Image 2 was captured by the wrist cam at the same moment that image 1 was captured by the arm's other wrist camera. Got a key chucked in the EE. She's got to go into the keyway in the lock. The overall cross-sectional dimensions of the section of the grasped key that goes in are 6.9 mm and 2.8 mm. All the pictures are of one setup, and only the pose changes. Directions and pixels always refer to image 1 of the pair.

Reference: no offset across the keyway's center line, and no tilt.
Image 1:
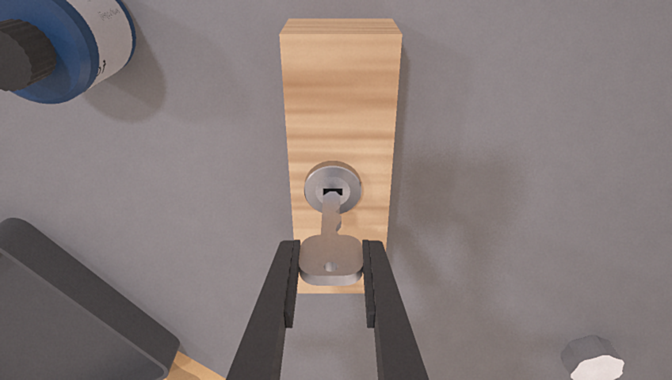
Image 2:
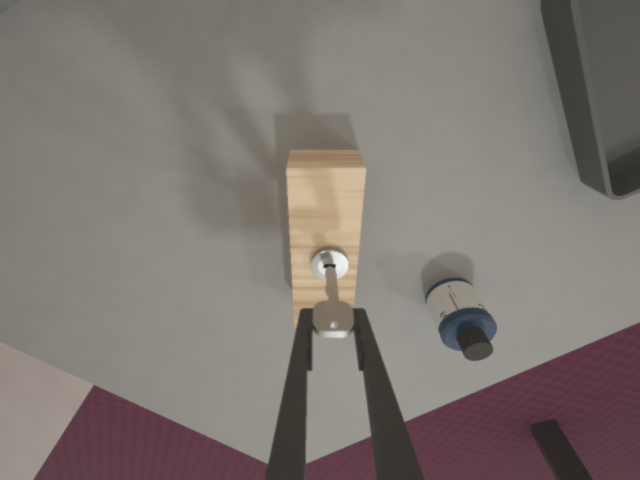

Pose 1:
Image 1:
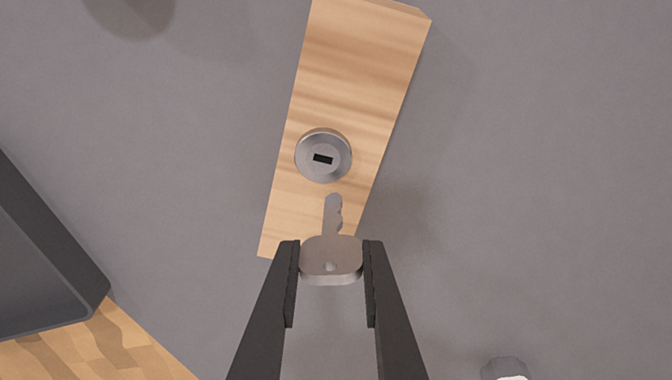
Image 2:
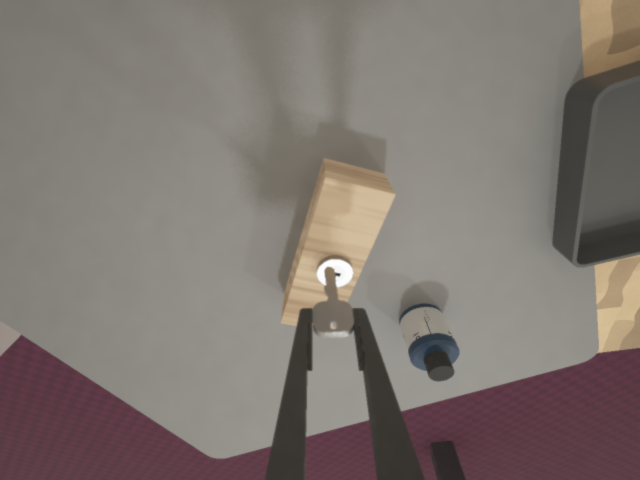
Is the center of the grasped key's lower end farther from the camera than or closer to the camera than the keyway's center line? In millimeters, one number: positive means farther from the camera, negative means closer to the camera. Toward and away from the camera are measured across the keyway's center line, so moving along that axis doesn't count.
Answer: 11
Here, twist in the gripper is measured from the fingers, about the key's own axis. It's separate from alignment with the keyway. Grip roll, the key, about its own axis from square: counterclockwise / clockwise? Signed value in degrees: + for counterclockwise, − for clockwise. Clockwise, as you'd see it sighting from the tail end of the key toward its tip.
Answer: 3.2
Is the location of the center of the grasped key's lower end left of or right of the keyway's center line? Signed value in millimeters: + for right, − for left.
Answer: 5
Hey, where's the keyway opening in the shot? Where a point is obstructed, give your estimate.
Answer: (323, 159)

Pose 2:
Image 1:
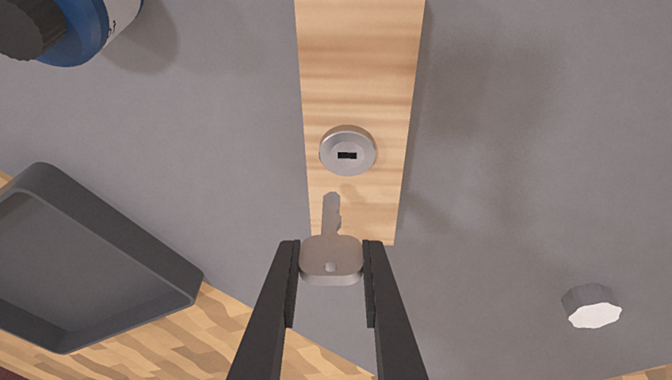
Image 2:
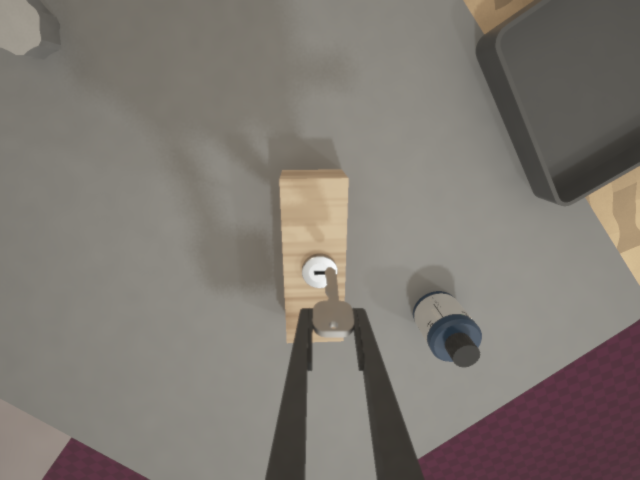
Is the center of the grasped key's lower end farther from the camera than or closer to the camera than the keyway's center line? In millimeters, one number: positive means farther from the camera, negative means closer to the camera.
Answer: 9
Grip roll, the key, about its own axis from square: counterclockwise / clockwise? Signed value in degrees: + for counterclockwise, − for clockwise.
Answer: 0.0
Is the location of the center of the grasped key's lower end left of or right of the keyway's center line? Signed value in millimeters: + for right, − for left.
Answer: -4
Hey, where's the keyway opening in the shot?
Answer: (347, 155)

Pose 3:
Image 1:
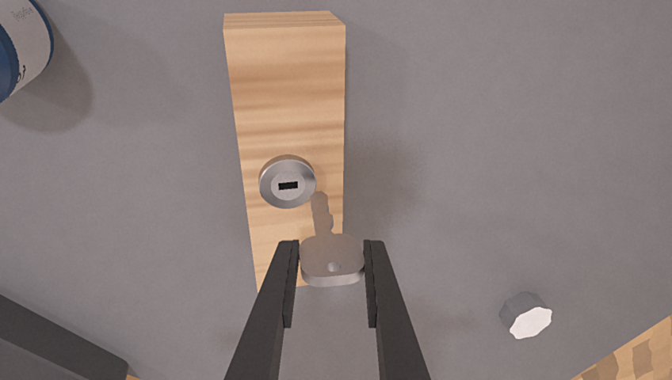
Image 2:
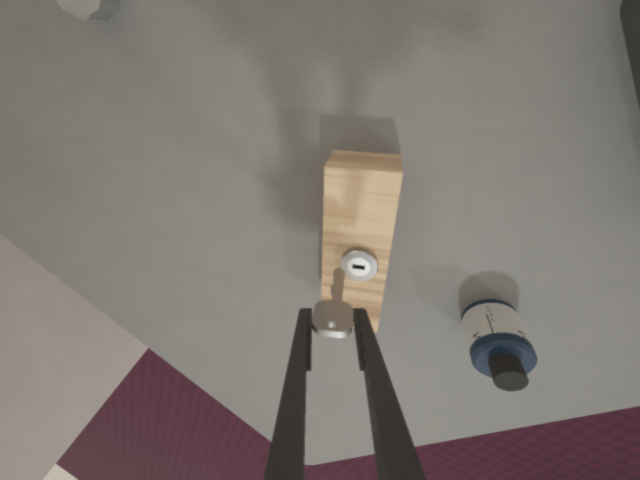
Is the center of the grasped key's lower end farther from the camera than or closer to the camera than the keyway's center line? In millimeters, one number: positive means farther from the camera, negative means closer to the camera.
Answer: 3
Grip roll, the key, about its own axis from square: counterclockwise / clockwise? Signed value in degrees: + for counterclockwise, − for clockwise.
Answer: -0.1
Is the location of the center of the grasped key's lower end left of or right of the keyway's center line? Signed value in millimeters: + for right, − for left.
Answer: 10
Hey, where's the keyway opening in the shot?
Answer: (288, 185)
